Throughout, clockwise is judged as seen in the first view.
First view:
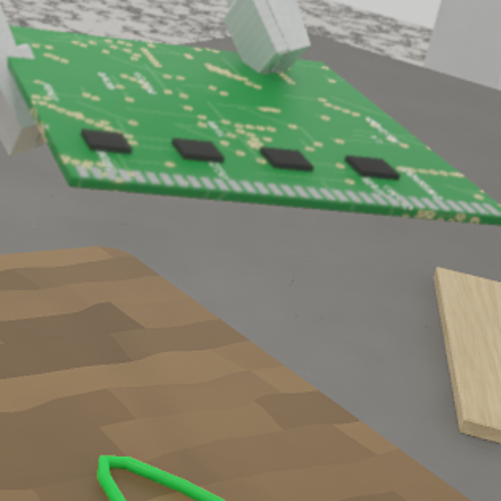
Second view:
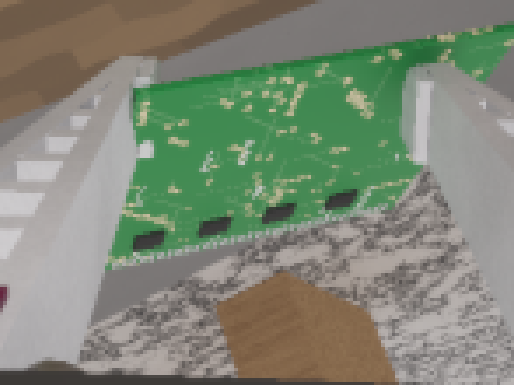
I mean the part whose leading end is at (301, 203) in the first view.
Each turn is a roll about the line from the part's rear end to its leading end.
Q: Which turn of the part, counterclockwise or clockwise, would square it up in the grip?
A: Counterclockwise
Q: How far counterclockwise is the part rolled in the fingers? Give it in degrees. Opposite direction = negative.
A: -19
